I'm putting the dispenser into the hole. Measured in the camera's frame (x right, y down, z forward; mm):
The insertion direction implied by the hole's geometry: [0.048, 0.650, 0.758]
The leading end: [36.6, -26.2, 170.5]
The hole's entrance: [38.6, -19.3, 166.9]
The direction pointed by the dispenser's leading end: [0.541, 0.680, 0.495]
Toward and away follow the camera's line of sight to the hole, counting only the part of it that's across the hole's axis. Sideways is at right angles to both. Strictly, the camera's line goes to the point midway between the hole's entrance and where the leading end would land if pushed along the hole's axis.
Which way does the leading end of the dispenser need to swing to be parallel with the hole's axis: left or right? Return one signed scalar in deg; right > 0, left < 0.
-32
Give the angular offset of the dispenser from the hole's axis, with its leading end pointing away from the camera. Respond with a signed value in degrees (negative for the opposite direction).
-4
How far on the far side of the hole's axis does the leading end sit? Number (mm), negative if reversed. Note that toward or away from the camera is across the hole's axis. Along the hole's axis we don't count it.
+6.9
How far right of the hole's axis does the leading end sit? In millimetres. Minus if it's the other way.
-3.8
